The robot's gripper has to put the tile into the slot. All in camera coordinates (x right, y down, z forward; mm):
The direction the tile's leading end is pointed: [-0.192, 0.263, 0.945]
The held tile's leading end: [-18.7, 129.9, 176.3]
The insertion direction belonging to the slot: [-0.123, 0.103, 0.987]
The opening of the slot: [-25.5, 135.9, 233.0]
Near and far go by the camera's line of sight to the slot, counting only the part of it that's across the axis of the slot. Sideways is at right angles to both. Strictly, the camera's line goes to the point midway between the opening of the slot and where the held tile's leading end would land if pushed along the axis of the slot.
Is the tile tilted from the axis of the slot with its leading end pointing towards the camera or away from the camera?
away
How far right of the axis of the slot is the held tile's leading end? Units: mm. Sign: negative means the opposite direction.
-0.2
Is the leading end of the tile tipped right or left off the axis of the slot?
left
